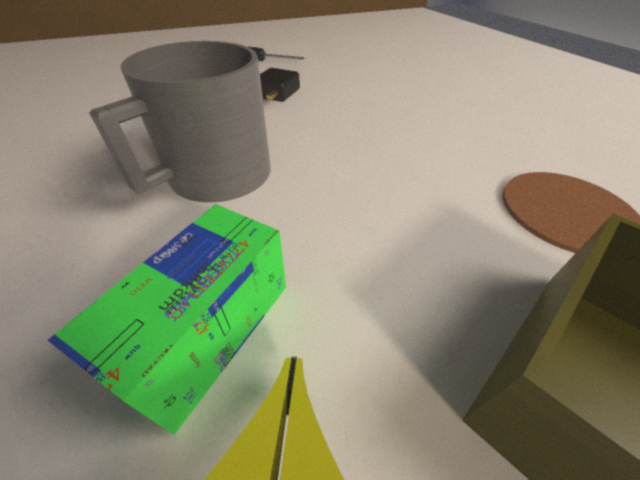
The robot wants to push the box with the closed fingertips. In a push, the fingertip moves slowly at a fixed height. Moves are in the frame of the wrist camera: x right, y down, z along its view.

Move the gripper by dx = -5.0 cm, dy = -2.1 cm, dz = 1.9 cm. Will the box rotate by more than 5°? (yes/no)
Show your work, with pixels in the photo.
The push goes from [294, 367] to [196, 310].
In the photo, it goes mostly left.
The center of mass is at [197, 307]. Projected to the push's height, it's at [199, 312].
The push's line passes through the center of mass.
Pushing left, through the center of mass, slides it with almost no turn.
Answer: no

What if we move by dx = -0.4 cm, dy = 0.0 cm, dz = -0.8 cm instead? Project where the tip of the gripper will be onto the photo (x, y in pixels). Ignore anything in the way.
[282, 375]

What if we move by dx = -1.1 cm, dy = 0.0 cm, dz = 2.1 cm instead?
[276, 350]
